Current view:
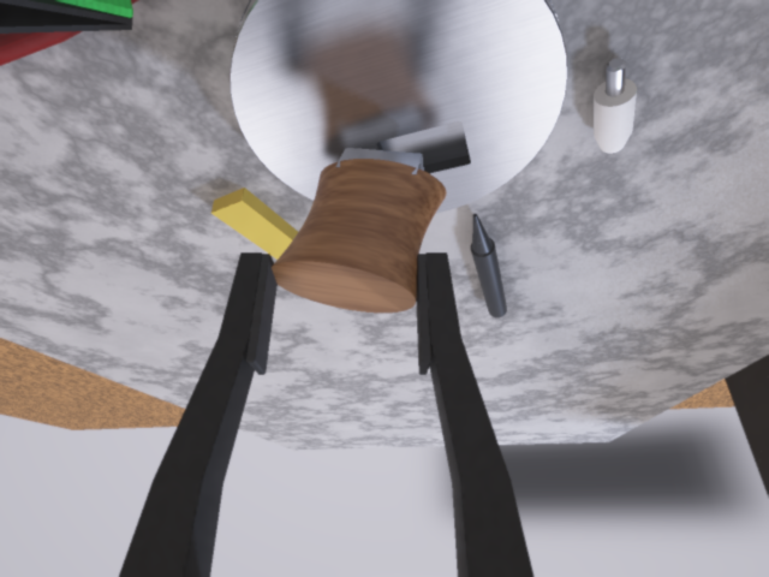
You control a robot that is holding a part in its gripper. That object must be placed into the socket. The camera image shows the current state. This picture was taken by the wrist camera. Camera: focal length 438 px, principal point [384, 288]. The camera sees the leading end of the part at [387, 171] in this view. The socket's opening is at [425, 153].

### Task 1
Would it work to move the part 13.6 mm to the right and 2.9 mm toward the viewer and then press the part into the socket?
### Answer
No. Swing the part's tail end 15.3 degrees to the right and 7.2 degrees away from the viewer, pivoting on its tip. Twist it 11.1 degrees anticlockwise, as seen from its tail end. Then make that move, and slide it straight in.

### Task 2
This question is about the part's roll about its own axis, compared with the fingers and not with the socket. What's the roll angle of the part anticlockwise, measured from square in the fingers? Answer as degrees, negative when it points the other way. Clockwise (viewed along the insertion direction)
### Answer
6.9

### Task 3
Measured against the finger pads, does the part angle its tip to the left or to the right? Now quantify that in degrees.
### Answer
15.7 degrees right

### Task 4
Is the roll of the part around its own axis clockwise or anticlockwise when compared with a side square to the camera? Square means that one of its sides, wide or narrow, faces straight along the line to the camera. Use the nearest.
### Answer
anticlockwise

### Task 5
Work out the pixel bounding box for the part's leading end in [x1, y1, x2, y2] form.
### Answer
[348, 147, 423, 193]

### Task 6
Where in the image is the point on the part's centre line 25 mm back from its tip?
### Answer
[366, 222]

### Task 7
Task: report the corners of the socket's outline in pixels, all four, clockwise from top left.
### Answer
[375, 142], [461, 120], [471, 164], [394, 181]

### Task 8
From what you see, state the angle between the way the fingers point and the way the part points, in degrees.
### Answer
16.8

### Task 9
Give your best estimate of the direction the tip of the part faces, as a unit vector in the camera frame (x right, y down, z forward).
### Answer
[0.27, -0.80, 0.54]

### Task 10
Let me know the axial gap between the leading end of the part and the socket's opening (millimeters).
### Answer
4.7

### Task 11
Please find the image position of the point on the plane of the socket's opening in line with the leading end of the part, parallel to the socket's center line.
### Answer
[386, 161]
